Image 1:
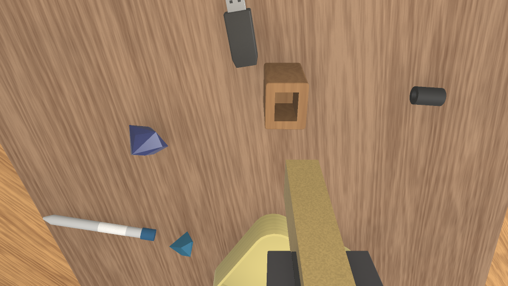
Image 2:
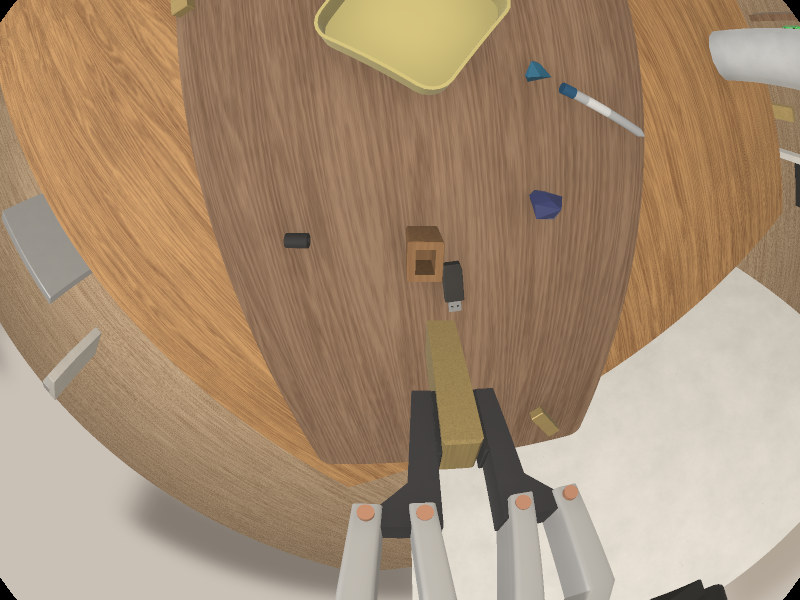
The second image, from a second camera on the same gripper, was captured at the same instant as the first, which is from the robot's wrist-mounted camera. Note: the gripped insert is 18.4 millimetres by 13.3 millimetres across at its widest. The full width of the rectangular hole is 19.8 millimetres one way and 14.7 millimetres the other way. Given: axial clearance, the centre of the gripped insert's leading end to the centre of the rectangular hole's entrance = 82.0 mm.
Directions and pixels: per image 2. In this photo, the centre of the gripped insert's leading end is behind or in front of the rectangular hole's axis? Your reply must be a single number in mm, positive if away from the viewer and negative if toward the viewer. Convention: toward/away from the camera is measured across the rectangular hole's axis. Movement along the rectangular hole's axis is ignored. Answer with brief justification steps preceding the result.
Image 2: tip at [439, 334], rectangular hole at [425, 262]
Image 1: tip at [300, 176], rectangular hole at [286, 107]
Let g be the gap along the axis, d the offset away from image 2's camera, and s the offset to the right in image 2
s ≈ 0.0 mm
In image 2 it looks 36.1 mm out along the axis: 0.39 g + 0.92 d = 36.1
In image 1 it looks 29.8 mm out along the axis: 0.41 g - 0.91 d - 0.01 s = 29.8
Solving: g = 82.3 mm, d = 4.3 mm
So: 4.3

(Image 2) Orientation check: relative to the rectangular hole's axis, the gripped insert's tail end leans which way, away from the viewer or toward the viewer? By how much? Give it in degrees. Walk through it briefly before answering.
If it were straight, the gripped insert would be seen about 37° from end-on
It's seen about 37° from end-on
Its tail end leans 37 - 37 = 0°
So: 0 degrees
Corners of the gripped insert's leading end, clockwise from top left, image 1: [287, 160], [315, 160], [311, 192], [286, 192]
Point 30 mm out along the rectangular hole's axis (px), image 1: [290, 129]
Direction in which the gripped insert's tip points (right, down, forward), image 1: [0.00, -0.49, 0.87]
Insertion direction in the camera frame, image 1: [0.00, -0.49, 0.87]
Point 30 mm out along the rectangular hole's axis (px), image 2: [429, 280]
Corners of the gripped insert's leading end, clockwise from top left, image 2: [428, 321], [451, 320], [448, 347], [427, 347]
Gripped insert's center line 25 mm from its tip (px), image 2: [445, 368]
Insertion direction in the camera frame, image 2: [0.00, -0.49, 0.87]
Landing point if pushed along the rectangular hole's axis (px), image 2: [426, 268]
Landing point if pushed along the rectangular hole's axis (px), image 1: [285, 100]

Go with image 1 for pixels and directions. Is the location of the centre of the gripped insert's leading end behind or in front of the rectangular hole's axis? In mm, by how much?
4.4 mm in front

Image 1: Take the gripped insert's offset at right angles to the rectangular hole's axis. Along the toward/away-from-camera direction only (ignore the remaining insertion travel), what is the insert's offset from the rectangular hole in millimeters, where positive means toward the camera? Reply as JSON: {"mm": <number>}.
{"mm": 4.4}
